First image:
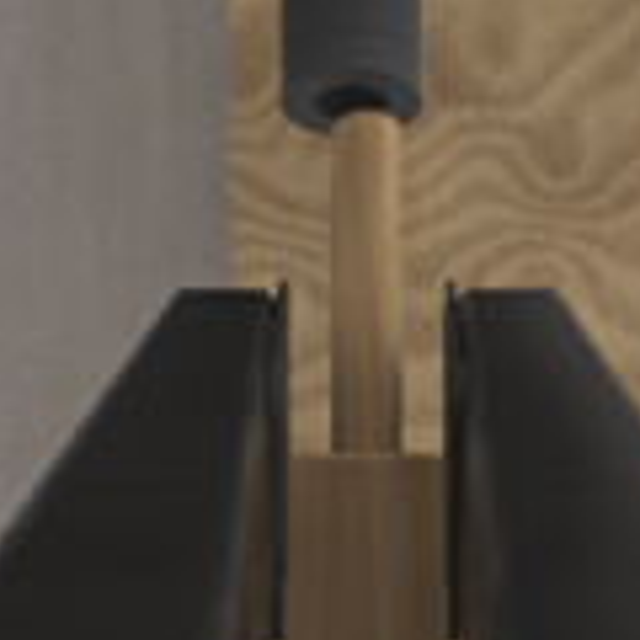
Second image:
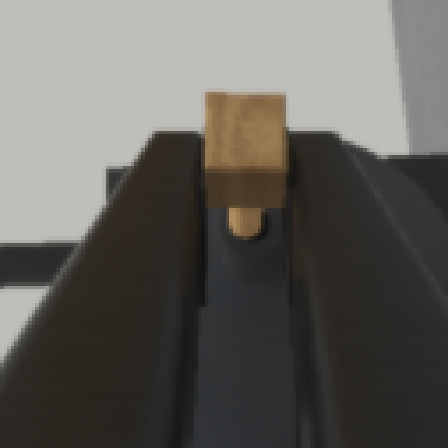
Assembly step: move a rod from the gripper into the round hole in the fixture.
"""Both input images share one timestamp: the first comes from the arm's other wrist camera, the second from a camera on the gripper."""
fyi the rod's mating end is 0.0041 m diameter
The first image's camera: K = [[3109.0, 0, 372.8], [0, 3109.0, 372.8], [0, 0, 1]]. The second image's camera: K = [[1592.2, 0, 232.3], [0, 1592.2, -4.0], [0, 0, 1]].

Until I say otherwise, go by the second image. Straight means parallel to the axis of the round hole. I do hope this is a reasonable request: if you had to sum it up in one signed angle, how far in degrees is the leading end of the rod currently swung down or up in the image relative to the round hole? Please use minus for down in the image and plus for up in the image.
-2.2°

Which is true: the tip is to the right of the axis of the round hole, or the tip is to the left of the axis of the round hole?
left

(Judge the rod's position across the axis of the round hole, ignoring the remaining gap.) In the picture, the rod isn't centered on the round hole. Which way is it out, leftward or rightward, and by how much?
Leftward, 0.9 mm

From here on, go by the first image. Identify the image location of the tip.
(366, 122)

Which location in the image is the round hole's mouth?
(351, 104)

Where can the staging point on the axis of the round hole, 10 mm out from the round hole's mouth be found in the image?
(350, 252)

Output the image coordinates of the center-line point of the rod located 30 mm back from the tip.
(366, 596)

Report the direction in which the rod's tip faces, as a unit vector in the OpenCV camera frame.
[0.00, -0.93, 0.37]

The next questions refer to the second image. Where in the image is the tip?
(245, 222)

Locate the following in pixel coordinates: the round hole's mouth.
(252, 224)

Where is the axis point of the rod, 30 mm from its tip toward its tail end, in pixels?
(245, 154)

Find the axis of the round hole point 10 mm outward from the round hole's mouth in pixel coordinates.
(253, 207)

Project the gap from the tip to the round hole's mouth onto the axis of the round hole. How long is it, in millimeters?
1.3 mm

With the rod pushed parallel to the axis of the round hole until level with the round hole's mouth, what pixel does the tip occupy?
(245, 225)

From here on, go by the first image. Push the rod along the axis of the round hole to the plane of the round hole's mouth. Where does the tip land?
(366, 103)
